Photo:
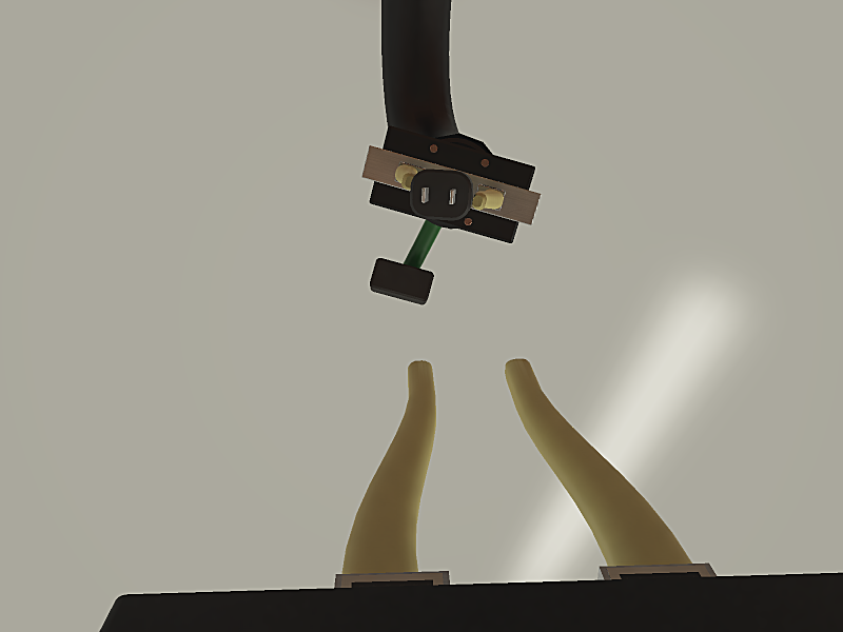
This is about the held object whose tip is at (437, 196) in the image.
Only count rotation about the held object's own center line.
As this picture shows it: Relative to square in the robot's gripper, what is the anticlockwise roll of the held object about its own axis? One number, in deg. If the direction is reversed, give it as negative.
12
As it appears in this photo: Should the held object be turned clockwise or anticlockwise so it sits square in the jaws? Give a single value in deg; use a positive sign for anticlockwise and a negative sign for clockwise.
-12
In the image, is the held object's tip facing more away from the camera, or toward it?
Toward
